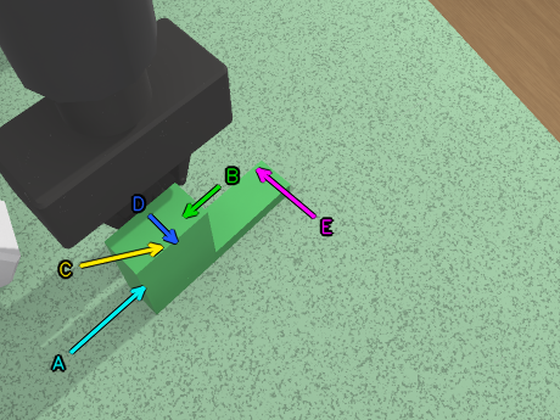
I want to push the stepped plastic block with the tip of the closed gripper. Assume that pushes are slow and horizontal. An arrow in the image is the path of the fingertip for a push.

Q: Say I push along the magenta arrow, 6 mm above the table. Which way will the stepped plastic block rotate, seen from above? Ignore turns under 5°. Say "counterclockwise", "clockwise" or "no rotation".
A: counterclockwise
